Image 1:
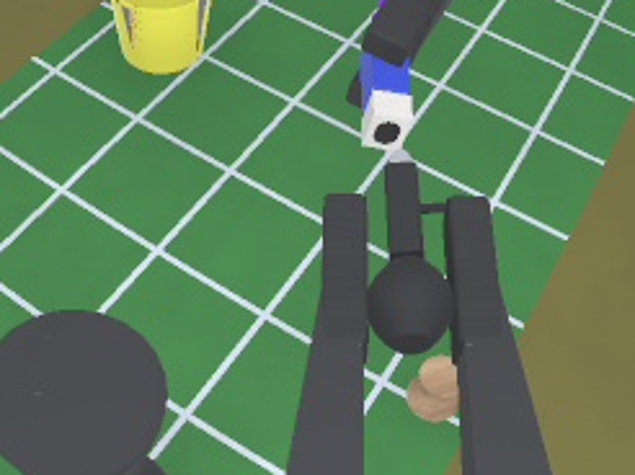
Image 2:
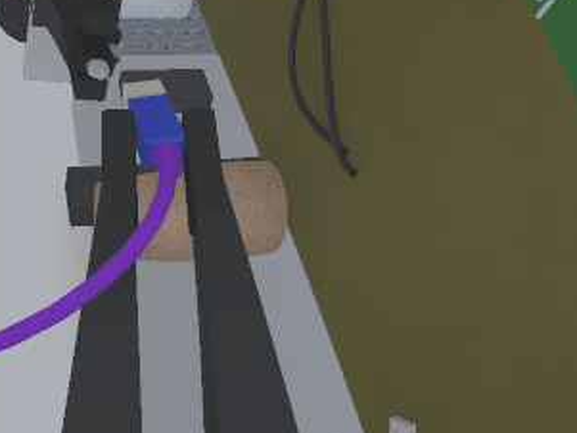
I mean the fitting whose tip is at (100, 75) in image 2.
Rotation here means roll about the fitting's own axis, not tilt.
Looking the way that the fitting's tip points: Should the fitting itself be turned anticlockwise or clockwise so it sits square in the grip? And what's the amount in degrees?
clockwise, 9°
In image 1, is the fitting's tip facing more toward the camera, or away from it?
away
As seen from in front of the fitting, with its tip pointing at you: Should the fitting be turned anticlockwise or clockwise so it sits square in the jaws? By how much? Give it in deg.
anticlockwise, 9°
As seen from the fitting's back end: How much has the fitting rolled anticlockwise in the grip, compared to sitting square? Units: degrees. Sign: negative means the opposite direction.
9
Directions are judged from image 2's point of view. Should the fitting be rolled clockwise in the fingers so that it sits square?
no
